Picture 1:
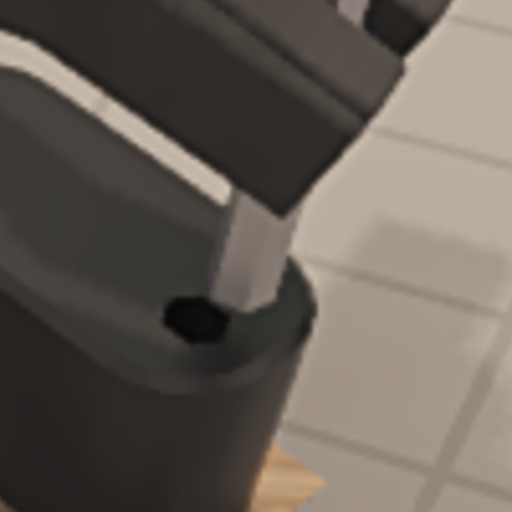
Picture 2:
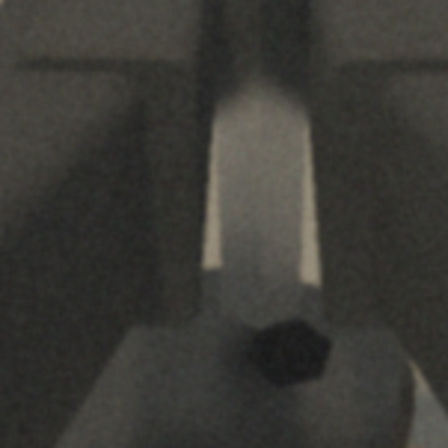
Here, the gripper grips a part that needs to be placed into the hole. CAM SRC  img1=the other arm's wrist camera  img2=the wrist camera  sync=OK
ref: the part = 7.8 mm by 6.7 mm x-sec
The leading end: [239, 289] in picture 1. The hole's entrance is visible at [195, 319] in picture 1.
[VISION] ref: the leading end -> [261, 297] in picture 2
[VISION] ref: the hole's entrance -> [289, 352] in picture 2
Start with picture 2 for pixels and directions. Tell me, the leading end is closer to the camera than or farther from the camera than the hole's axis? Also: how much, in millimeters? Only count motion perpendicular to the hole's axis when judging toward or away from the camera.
3 mm farther
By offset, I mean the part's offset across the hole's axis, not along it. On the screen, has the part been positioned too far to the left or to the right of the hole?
It has been positioned too far to the left.
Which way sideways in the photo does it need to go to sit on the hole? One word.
right
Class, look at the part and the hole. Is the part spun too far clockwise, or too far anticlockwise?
anticlockwise
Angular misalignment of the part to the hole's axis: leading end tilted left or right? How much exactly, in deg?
0°
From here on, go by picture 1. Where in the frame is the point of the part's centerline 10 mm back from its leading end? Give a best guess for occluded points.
[259, 221]
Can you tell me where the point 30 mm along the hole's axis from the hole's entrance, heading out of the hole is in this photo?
[259, 108]
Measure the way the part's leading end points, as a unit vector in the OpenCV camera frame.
[-0.07, 0.66, 0.75]
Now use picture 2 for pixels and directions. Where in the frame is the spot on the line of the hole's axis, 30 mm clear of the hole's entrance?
[295, 117]
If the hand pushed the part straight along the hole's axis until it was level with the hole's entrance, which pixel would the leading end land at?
[261, 325]
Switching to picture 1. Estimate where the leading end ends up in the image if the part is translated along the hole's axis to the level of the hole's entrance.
[230, 317]
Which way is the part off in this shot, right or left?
It's off to the right.
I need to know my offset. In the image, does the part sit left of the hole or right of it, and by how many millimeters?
Right of it, 3 mm
